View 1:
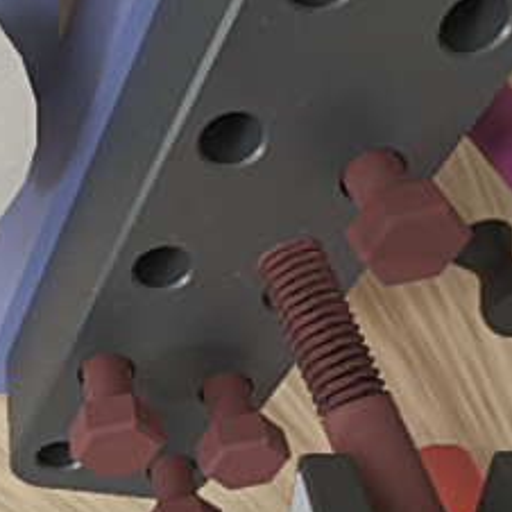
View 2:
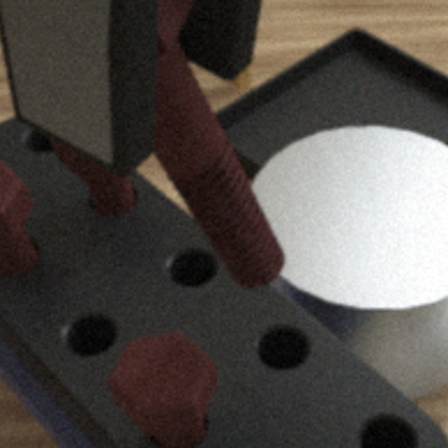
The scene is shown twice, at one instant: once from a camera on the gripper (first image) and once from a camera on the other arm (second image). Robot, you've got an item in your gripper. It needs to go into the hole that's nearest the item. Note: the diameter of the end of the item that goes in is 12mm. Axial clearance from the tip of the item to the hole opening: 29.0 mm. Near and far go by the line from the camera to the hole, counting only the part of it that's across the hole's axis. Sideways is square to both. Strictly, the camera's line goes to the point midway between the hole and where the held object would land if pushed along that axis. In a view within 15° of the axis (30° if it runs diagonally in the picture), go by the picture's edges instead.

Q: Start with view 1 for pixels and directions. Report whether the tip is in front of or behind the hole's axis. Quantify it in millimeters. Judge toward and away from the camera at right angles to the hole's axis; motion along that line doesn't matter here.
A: 4 mm behind
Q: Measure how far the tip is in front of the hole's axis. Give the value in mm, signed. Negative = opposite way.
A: -4
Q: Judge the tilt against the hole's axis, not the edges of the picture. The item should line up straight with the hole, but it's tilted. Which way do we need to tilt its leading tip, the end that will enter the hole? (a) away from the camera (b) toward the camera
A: a
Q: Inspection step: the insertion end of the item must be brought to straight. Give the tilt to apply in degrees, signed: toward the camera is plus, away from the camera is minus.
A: -20.0°
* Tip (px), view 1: [288, 254]
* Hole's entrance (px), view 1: [232, 141]
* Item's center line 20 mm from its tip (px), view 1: [335, 361]
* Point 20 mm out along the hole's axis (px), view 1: [259, 206]
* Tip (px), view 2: [259, 267]
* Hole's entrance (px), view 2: [282, 347]
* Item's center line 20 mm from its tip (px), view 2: [216, 191]
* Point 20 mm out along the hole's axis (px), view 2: [281, 292]
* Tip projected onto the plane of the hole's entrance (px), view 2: [263, 351]
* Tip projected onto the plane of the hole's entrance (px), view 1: [246, 154]
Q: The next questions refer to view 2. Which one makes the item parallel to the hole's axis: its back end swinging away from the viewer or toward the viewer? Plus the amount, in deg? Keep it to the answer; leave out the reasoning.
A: 0.9 degrees toward
